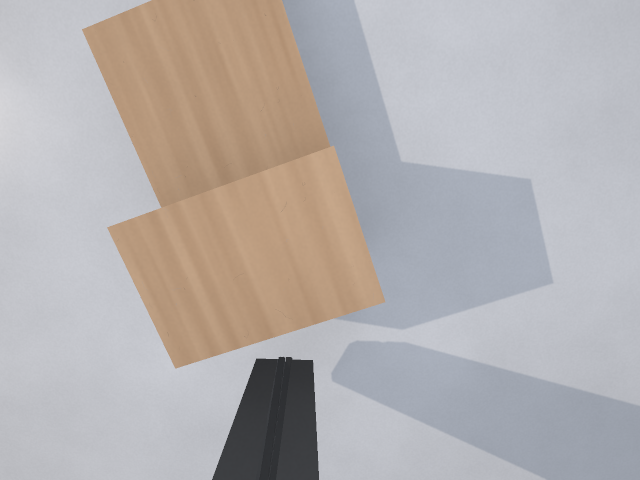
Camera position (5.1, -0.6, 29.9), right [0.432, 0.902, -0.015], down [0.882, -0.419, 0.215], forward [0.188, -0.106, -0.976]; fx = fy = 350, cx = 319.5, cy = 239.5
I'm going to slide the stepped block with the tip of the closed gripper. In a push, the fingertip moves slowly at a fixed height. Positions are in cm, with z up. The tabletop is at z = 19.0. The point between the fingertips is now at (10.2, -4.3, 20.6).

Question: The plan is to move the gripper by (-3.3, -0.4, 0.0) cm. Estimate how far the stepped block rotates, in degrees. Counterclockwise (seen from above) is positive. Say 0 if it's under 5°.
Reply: -18
